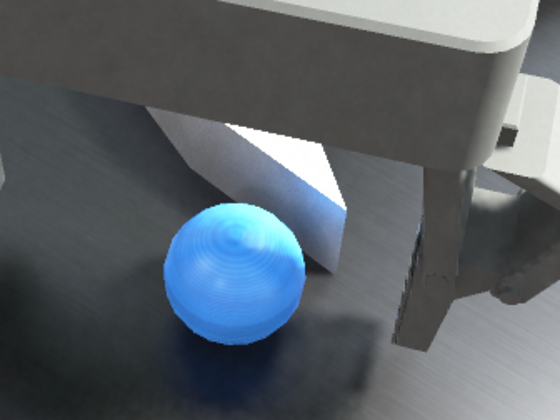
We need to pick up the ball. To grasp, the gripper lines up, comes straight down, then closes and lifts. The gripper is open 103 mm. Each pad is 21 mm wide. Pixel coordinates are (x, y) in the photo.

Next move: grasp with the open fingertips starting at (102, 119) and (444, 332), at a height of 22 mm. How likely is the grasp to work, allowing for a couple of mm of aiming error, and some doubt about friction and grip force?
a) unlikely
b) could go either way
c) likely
b
